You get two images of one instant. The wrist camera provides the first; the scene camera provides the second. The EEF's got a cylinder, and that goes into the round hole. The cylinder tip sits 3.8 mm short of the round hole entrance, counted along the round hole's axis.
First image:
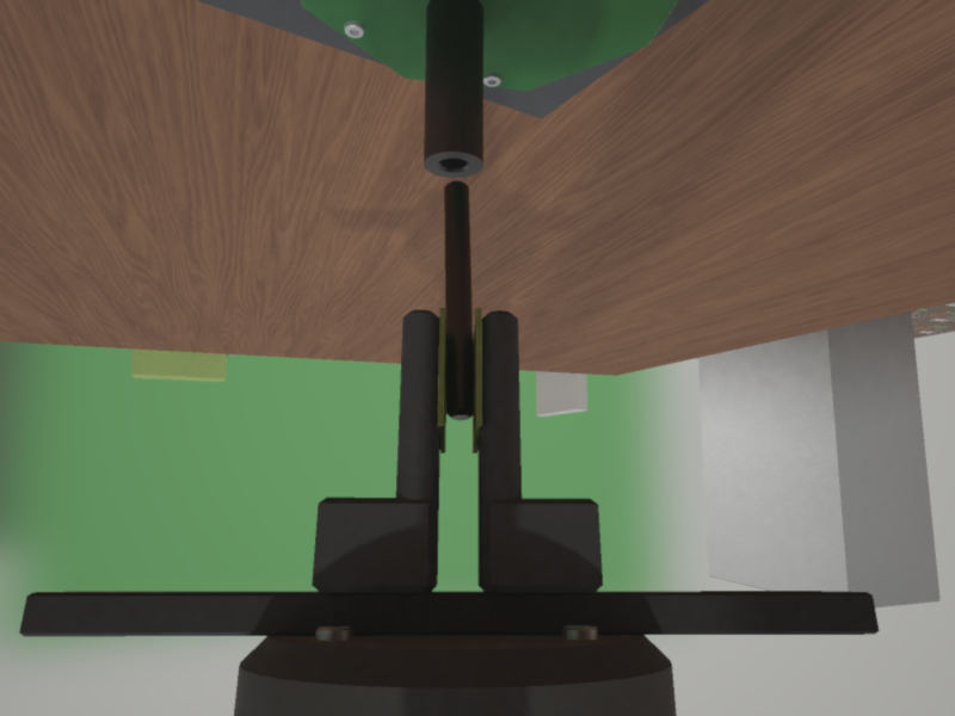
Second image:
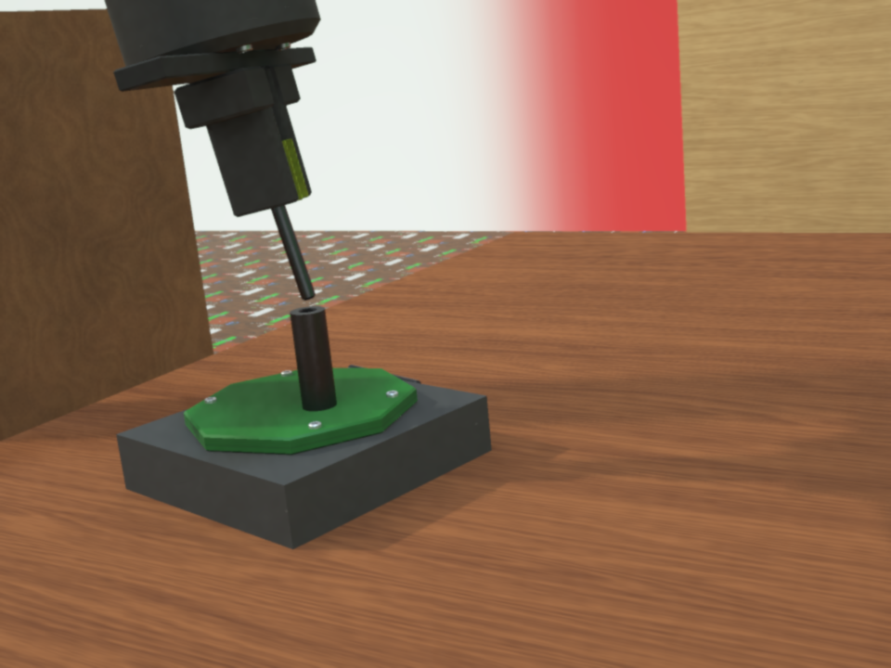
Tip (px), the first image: (456, 185)
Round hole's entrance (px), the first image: (453, 165)
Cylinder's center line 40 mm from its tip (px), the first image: (460, 372)
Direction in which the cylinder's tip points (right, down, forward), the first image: [-0.03, -0.93, 0.37]
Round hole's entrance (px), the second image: (307, 310)
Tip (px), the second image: (309, 299)
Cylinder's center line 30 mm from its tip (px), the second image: (280, 213)
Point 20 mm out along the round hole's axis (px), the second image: (299, 252)
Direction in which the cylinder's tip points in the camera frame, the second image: [0.30, 0.94, 0.17]
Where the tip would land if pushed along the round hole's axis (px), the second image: (310, 309)
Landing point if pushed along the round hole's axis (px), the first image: (456, 167)
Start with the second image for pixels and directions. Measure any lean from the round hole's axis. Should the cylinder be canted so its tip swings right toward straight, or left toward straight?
Left
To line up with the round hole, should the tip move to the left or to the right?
Left
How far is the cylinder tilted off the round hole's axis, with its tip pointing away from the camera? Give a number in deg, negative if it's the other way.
-6
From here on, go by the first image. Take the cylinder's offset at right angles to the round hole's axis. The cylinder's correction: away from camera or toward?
Toward the camera.
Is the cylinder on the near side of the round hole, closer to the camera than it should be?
No
